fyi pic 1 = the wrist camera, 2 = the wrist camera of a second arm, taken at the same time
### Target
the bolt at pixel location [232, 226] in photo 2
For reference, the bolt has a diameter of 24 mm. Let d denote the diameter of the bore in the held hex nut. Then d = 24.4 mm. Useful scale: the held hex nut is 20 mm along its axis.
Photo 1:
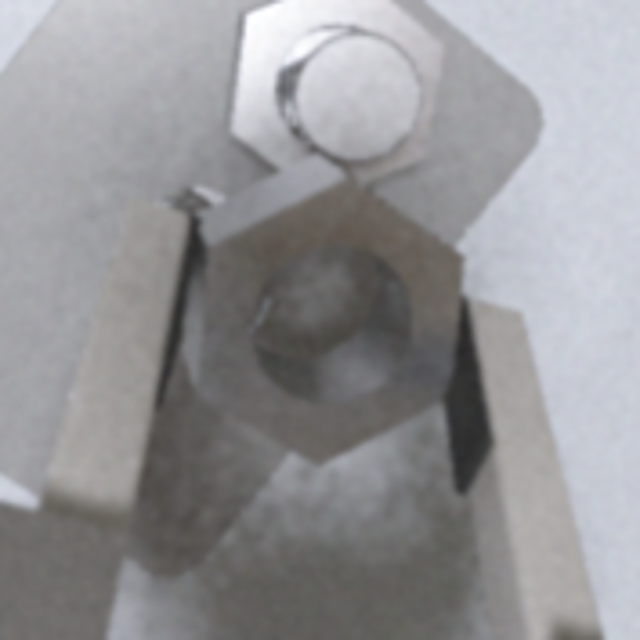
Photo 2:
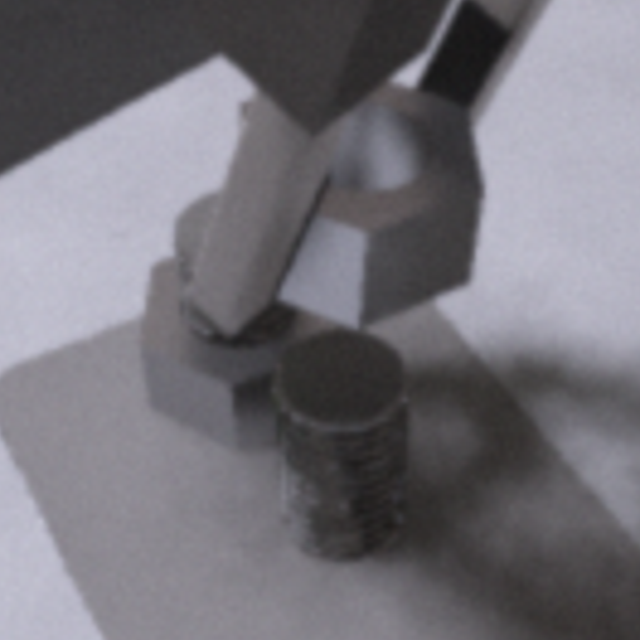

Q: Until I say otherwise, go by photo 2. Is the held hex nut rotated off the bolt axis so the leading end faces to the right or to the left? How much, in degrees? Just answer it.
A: 3° left
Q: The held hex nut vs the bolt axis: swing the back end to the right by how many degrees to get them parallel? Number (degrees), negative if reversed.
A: -3
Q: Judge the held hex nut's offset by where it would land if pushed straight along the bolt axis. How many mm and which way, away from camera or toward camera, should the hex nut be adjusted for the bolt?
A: 23.4 mm away from the camera.
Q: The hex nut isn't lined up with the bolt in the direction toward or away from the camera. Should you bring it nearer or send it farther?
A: Farther
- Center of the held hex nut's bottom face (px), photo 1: (305, 286)
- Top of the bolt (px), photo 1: (358, 97)
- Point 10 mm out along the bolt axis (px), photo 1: (369, 102)
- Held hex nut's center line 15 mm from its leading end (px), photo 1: (324, 314)
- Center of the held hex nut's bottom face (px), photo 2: (351, 240)
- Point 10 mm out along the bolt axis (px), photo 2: (229, 186)
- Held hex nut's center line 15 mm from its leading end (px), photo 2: (356, 170)
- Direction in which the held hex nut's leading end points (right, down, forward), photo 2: [-0.11, 0.74, 0.66]
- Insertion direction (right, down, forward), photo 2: [-0.06, 0.72, 0.70]
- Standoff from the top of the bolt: 16.7 mm
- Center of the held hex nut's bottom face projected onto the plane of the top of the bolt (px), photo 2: (351, 308)
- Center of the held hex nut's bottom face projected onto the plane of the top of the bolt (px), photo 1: (291, 263)
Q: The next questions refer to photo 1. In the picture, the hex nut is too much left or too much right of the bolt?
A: Too much left
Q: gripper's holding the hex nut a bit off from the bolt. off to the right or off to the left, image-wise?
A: to the left
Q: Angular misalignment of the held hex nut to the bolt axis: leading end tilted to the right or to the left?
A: Left
